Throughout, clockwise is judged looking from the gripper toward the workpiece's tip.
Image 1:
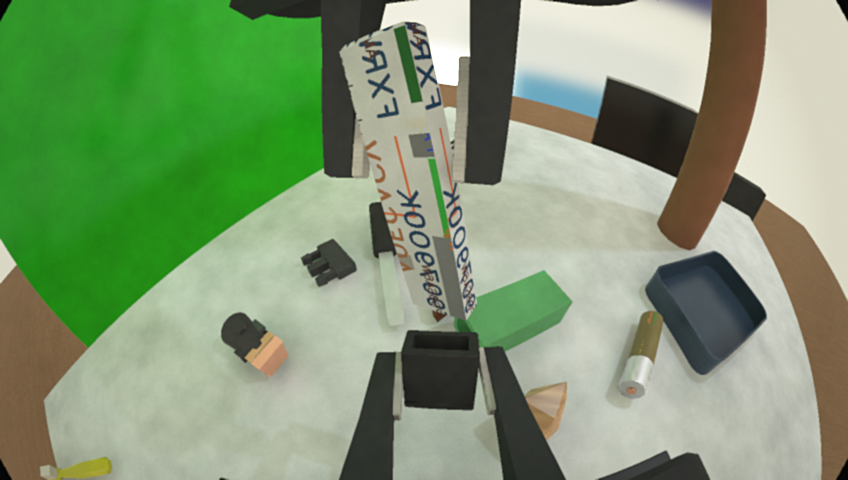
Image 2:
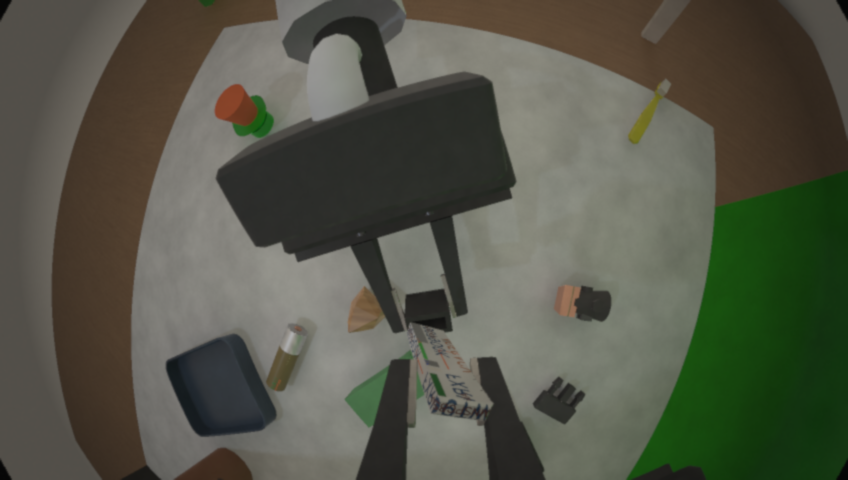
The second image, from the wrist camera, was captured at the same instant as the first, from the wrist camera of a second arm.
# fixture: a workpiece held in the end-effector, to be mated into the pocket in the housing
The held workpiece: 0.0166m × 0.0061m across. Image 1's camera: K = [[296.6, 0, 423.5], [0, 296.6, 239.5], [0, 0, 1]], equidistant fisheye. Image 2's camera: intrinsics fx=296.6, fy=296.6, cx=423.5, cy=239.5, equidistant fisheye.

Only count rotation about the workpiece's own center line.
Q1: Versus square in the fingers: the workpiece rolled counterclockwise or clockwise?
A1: Clockwise
